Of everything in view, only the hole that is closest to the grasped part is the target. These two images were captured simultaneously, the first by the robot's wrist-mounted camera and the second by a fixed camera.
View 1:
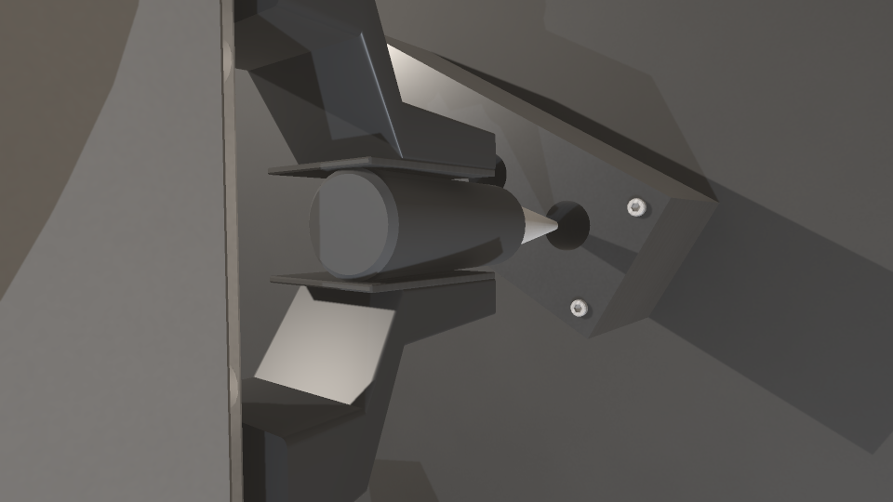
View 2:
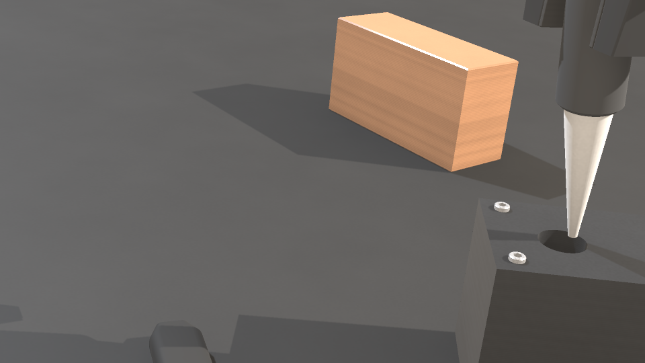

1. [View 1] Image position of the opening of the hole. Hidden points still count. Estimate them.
[566, 225]

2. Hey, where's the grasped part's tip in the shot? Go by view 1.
[553, 225]

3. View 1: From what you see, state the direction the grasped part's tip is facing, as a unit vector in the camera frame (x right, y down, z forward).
[0.51, -0.03, 0.86]

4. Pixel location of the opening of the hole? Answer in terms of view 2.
[562, 241]

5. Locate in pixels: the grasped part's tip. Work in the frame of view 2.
[572, 235]

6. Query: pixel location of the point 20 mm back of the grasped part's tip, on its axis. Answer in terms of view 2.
[581, 164]

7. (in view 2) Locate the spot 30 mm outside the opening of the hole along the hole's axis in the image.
[587, 129]

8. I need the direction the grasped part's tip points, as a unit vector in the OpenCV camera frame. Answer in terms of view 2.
[0.02, 0.89, 0.46]

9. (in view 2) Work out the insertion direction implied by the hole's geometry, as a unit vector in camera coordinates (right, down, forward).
[-0.09, 0.91, 0.41]

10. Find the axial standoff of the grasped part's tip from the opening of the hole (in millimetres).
1.2 mm

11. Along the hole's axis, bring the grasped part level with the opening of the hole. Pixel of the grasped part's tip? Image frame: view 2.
[571, 239]

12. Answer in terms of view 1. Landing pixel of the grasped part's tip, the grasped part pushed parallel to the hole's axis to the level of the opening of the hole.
[555, 225]

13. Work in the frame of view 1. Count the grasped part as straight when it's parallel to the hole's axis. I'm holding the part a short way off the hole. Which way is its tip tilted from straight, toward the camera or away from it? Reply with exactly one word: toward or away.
away

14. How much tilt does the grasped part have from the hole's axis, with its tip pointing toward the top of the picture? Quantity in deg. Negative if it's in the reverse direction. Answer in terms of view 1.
0

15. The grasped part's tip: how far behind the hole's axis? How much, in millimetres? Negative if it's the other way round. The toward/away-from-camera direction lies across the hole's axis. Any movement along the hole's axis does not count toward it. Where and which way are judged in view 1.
2.9

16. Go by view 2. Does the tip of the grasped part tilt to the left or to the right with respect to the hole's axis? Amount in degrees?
right, 5 deg
